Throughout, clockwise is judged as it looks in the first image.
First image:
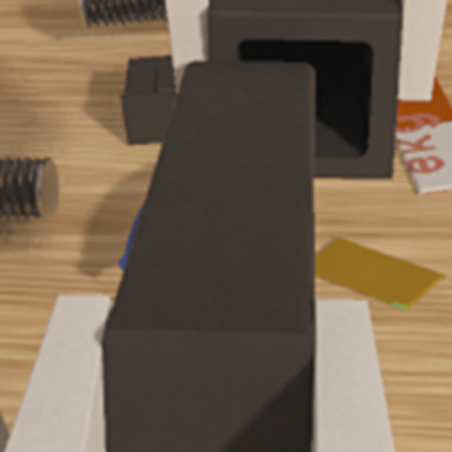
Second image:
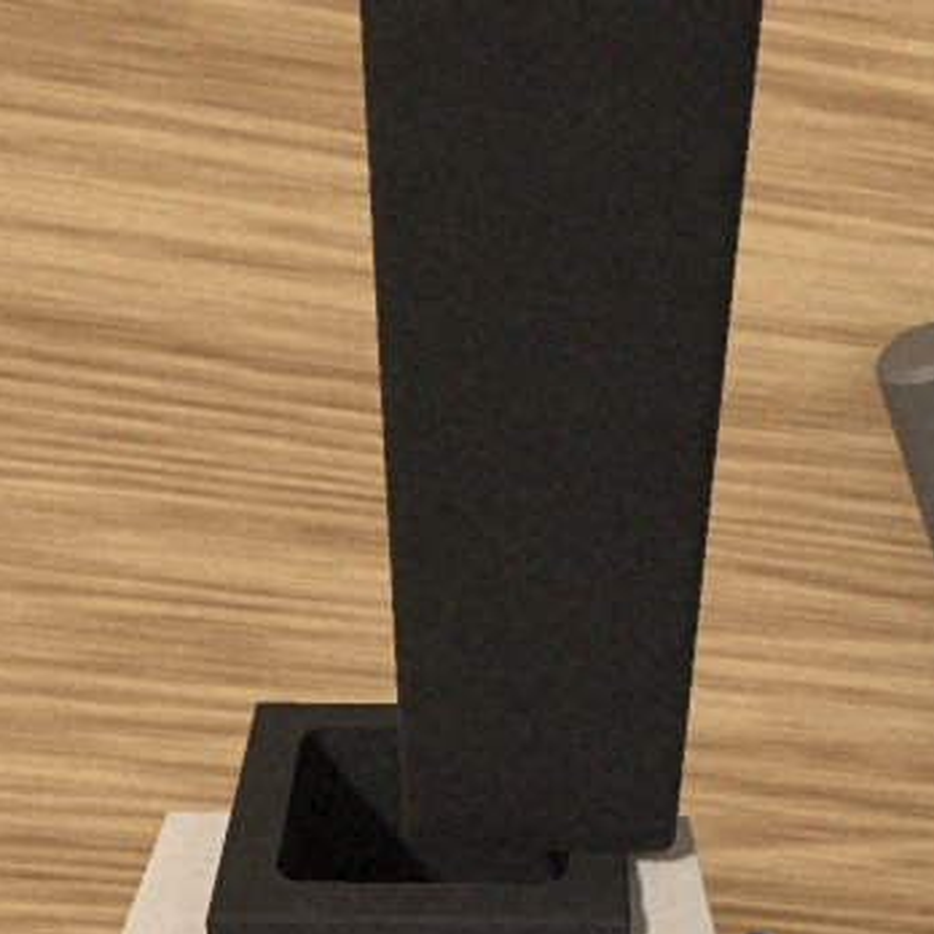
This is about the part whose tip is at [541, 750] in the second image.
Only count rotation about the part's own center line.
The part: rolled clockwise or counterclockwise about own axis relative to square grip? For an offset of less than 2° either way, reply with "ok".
ok
